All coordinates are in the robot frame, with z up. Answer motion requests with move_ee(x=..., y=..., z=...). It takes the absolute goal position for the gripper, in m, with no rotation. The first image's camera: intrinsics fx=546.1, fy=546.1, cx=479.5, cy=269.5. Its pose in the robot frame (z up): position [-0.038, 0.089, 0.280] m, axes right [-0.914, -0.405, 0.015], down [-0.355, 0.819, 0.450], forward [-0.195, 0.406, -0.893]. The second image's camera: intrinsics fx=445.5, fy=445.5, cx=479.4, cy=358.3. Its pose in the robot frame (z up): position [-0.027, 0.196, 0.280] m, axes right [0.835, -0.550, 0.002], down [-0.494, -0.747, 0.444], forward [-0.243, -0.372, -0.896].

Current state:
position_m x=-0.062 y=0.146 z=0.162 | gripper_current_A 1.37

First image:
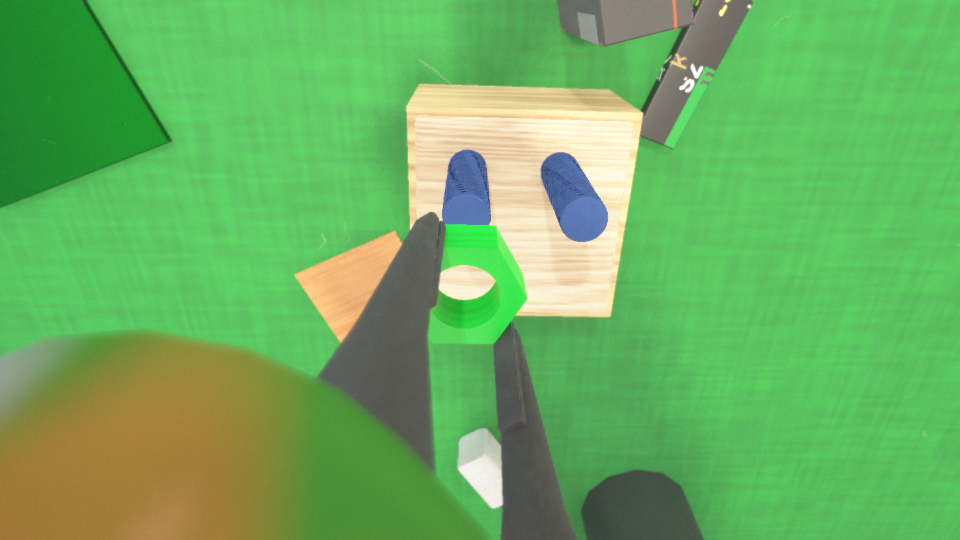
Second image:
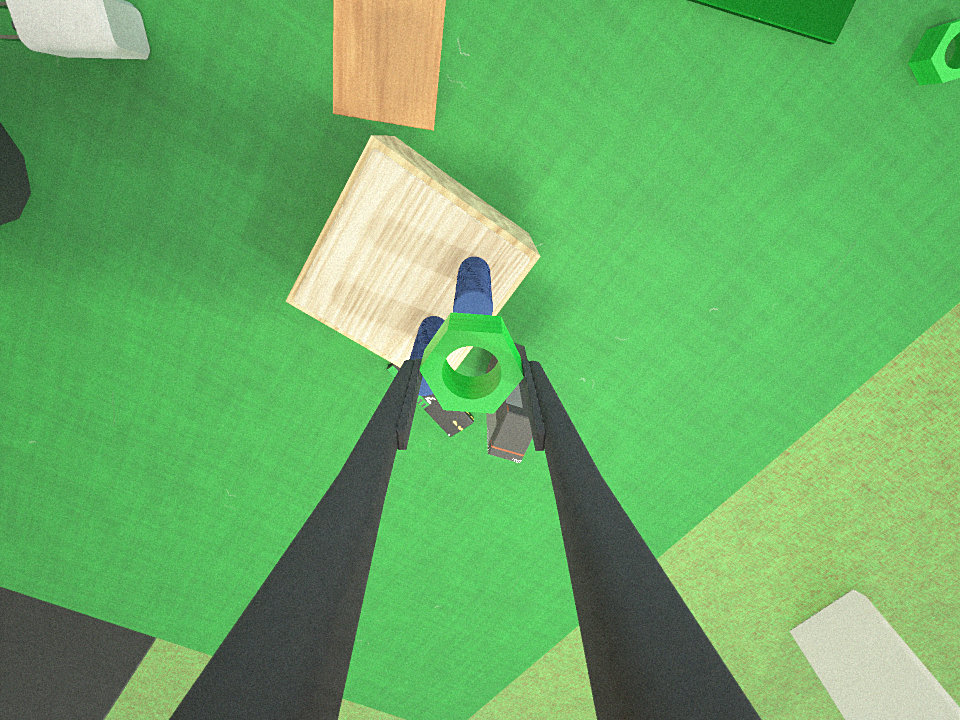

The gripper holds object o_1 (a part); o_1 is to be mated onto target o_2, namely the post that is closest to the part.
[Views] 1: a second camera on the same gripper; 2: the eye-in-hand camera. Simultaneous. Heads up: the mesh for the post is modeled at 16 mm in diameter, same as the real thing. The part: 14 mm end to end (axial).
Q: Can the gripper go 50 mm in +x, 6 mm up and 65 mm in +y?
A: move_ee(x=-0.012, y=0.211, z=0.168)
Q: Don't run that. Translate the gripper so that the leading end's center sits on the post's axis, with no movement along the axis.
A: move_ee(x=-0.062, y=0.146, z=0.162)
